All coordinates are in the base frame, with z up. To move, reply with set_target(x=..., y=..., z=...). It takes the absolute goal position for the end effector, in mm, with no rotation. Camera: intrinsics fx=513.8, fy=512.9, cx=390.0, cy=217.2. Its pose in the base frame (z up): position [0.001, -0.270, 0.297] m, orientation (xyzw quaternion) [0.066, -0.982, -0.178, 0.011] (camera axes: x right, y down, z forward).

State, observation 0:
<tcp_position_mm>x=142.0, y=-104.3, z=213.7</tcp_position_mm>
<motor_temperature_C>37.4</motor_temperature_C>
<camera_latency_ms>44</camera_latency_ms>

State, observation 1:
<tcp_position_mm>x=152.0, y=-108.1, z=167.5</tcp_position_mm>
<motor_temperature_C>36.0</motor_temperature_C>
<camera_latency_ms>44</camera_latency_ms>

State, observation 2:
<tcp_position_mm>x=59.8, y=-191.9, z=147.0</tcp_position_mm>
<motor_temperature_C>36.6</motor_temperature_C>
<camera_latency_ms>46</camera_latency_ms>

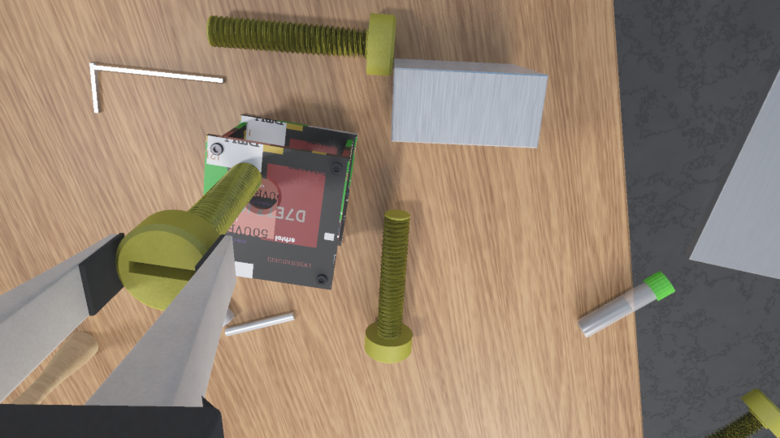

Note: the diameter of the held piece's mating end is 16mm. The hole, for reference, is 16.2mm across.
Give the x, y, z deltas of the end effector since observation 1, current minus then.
x=-92.2, y=-83.8, z=-20.5

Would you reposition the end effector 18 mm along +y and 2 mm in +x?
set_target(x=61.8, y=-173.9, z=147.0)

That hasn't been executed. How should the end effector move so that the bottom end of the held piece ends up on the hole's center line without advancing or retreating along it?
set_target(x=52.7, y=-183.7, z=147.0)
